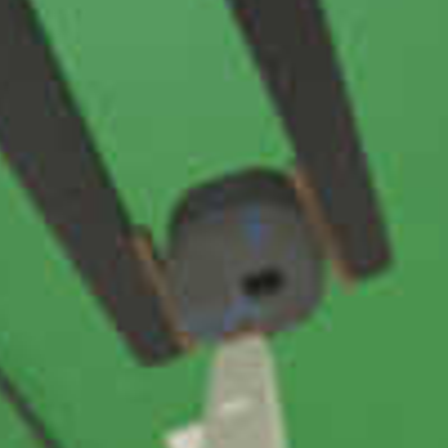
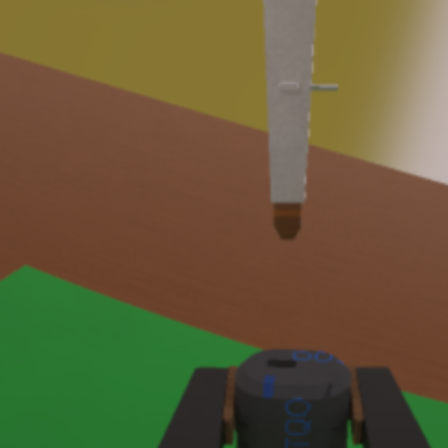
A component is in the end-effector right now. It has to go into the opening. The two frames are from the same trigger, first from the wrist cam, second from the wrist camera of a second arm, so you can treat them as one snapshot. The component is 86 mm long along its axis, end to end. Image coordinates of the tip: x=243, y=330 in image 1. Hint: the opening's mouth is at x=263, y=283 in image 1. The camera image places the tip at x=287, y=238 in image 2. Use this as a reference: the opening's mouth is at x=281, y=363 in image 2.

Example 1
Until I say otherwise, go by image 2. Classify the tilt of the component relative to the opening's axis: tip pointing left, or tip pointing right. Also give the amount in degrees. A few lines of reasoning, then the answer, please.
Tip at x=287, y=238
30 mm back along its center line: x=289, y=41
If it were straight, that would be at x=289, y=41
The difference has a component of 0.0 px left
At about 6.76 px/mm, that's 0.0 / 6.76 = 0.0 mm
Its back end leans asin(0.0 / 30) = 0° that way
Final answer: 0°
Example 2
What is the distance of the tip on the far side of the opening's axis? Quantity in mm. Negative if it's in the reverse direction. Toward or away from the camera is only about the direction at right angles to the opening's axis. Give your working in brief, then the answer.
Image 2: tip at x=287, y=238, opening at x=281, y=363
Image 1: tip at x=243, y=330, opening at x=263, y=283
Let g be the gap along the axis, d the offset away from image 2's camera, and s the offset to the right in image 2
s ≈ 0.8 mm
In image 2 it looks 19.1 mm out along the axis: 0.9 g + 0.43 d = 19.1
In image 1 it looks 4.9 mm out along the axis: 0.37 g + 0.87 d + 0.33 s = 4.9
Solving: g = 23.4 mm, d = -4.6 mm
Final answer: -4.6
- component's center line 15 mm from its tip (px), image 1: x=243, y=390
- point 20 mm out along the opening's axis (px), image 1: x=266, y=351
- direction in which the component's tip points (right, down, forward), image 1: [0.01, -0.22, 0.98]
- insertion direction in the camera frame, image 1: [0.01, -0.22, 0.98]
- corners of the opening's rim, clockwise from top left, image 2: x=267, y=358, x=296, y=359, x=295, y=367, x=266, y=366
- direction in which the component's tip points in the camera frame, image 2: [-0.01, 0.99, 0.11]
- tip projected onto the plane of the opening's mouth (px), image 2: x=285, y=375
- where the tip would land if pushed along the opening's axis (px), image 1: x=242, y=252
